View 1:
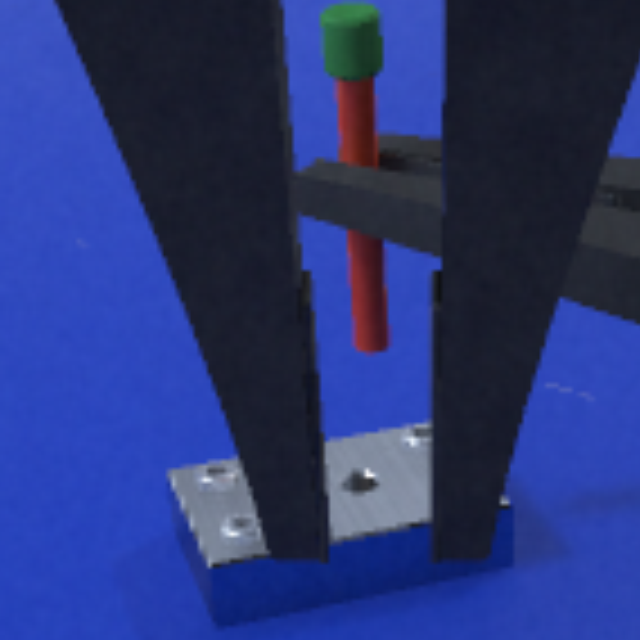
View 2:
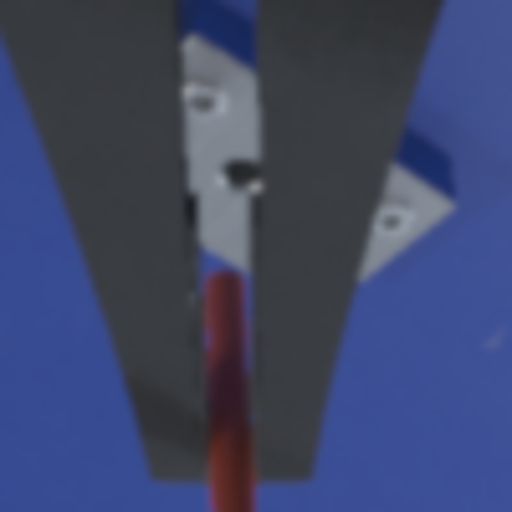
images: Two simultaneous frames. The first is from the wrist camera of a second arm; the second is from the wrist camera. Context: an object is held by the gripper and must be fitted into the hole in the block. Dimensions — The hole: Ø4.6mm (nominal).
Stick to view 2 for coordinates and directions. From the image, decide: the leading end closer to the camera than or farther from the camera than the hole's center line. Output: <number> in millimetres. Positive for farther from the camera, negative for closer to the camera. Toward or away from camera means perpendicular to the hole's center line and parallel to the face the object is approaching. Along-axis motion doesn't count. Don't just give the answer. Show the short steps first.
View 2: leading end at [225, 282], hole at [241, 175]
View 1: leading end at [372, 344], hole at [359, 481]
Let g be the gap along the axis, d the offset away from view 2's camera, and s the offset to the right in view 2
s ≈ -1.5 mm
In view 2 it looks 11.3 mm out along the axis: 0.67 g + 0.74 d = 11.3
In view 1 it looks 2.3 mm across the axis (right is positive): -0.81 d - 0.59 s = 2.3
Solving: g = 18.8 mm, d = -1.7 mm
So: -1.7

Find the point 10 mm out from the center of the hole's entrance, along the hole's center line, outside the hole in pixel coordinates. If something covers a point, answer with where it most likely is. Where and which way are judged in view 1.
[355, 411]

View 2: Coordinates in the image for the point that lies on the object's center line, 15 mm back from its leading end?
[229, 390]

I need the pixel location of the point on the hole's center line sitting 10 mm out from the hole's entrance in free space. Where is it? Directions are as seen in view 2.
[240, 236]

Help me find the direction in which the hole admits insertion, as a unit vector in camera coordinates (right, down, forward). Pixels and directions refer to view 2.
[0.00, -0.80, 0.59]

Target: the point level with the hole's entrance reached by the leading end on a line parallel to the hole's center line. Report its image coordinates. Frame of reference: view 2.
[228, 163]

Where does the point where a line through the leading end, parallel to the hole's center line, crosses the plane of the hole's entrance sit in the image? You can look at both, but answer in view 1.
[377, 480]
